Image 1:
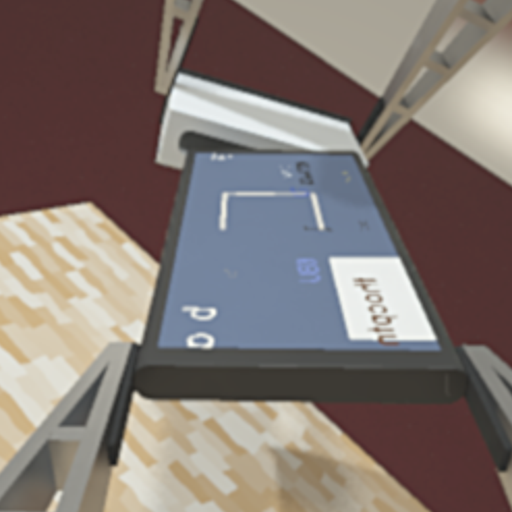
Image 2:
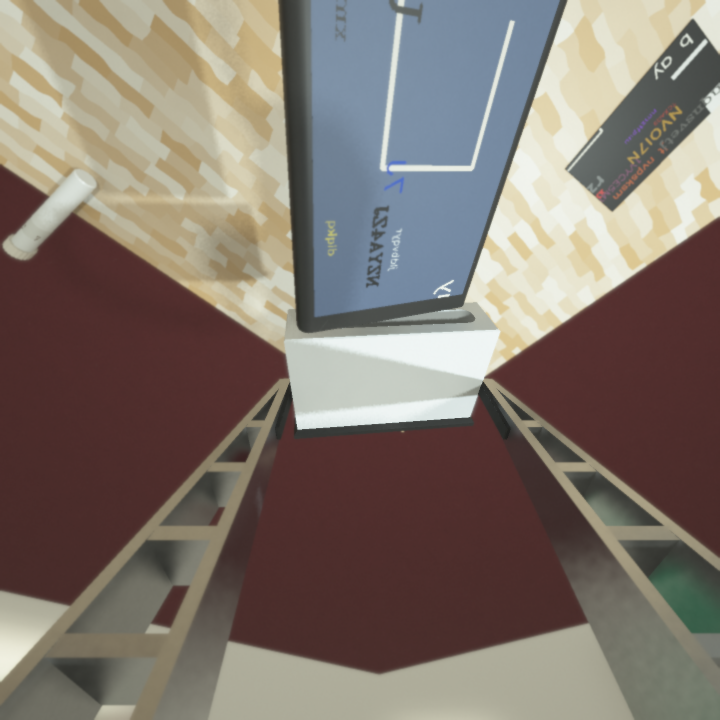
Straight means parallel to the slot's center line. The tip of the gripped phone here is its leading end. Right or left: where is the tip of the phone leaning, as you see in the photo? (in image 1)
right
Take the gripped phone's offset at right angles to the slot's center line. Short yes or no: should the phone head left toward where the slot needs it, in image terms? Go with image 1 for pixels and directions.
Yes
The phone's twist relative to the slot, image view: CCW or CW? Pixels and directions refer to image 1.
CCW
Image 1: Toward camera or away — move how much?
1.7 mm away from the camera.
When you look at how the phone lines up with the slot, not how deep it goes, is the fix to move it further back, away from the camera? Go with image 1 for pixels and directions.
Yes
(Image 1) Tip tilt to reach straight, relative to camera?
4.0° toward the camera.
